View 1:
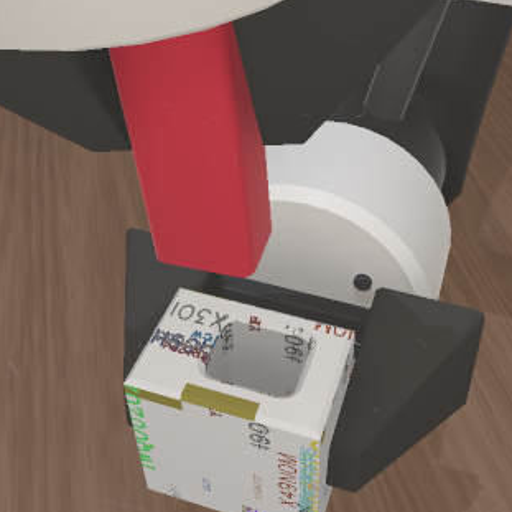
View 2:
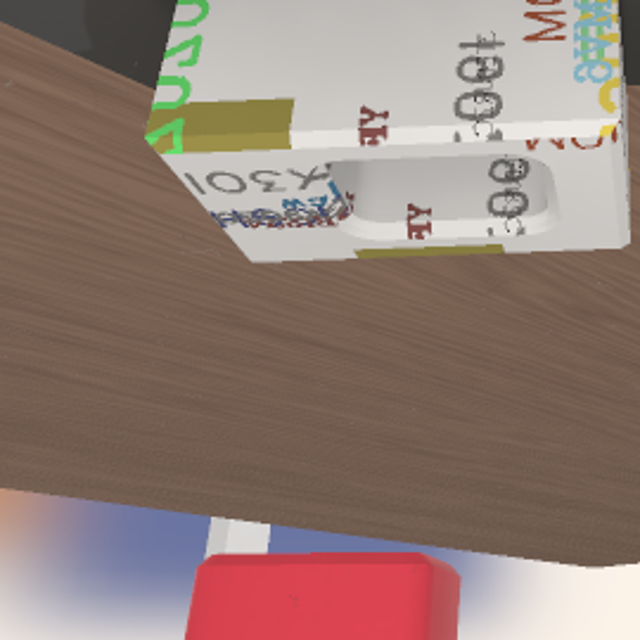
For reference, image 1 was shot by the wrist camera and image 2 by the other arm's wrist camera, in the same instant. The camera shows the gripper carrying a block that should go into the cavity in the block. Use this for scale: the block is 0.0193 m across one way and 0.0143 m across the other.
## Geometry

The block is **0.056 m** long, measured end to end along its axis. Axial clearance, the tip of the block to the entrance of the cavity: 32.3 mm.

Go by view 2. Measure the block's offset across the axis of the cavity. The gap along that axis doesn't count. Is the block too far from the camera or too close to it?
Too far from the camera, by 3.2 mm.
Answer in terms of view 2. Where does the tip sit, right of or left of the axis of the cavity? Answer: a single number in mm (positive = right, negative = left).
-6.3
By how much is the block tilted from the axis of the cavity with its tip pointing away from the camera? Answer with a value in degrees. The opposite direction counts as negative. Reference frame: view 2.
-3
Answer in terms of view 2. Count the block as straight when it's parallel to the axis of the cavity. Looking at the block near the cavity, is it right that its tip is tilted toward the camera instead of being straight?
Yes
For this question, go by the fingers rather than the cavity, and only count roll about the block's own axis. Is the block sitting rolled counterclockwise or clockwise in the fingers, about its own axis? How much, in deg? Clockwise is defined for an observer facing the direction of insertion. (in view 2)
14° clockwise
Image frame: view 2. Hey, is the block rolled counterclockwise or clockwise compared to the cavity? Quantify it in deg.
2° counterclockwise
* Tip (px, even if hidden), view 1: [215, 244]
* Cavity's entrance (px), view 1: [257, 353]
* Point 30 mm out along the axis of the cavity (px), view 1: [253, 255]
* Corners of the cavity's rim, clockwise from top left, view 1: [227, 314], [313, 336], [291, 395], [199, 370]
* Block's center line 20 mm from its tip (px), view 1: [203, 166]
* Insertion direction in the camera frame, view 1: [-0.02, 0.79, 0.61]
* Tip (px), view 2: [336, 560]
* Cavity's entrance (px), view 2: [439, 200]
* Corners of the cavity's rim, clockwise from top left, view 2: [315, 168], [534, 160], [550, 228], [356, 236]
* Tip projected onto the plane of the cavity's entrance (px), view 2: [374, 209]
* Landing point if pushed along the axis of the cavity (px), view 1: [225, 350]
